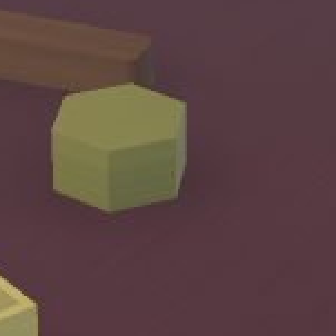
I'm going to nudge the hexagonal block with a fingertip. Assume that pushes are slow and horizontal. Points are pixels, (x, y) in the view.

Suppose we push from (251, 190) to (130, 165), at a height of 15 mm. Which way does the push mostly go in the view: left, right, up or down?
left

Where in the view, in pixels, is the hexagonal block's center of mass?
(120, 146)

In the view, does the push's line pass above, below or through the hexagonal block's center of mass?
Below it

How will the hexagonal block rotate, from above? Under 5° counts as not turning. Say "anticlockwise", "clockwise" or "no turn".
clockwise
